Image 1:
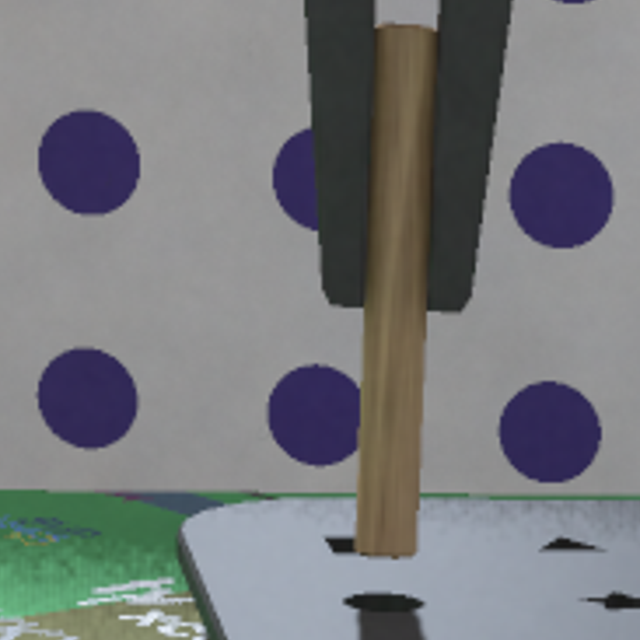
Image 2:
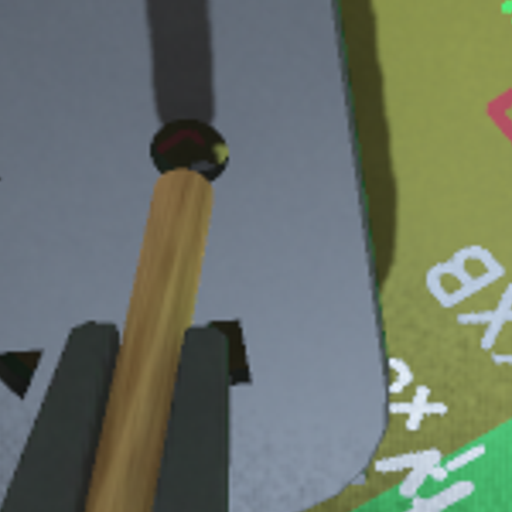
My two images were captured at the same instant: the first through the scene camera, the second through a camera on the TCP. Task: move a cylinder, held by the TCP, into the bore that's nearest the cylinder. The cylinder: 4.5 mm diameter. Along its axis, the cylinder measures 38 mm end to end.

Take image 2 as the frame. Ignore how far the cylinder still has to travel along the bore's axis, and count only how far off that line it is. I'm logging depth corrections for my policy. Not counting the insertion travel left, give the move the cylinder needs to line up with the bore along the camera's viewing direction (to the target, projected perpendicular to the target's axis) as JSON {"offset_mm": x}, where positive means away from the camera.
{"offset_mm": -1}
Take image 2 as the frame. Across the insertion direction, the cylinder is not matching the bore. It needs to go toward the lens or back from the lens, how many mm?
Toward the lens, 1 mm.
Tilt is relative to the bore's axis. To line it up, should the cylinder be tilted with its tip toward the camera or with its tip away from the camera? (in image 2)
Tilt it 6° with its tip away from the camera.
